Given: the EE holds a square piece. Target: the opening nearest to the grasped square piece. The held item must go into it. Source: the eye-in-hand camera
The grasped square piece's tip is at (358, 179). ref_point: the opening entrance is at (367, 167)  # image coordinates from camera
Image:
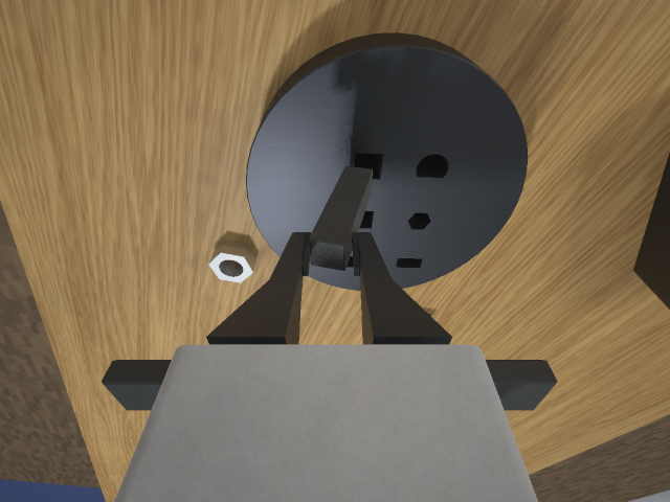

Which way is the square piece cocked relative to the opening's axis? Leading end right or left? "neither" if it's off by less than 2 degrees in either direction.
right
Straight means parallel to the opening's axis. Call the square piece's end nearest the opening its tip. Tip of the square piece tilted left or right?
Right
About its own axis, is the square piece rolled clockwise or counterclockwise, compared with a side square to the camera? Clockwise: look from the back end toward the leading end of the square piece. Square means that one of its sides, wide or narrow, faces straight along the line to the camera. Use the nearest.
counterclockwise
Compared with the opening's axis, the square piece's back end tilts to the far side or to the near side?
near side
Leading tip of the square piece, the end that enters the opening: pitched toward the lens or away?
Away
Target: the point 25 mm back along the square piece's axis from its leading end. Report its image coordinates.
(346, 207)
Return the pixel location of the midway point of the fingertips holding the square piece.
(331, 236)
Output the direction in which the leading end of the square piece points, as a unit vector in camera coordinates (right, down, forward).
[0.25, -0.63, 0.74]
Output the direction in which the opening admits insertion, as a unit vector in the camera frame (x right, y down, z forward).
[0.00, -0.66, 0.75]
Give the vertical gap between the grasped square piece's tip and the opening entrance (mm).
9.0
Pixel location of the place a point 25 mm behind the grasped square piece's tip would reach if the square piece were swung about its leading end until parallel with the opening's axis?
(361, 209)
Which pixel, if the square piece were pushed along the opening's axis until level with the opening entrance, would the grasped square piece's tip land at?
(357, 170)
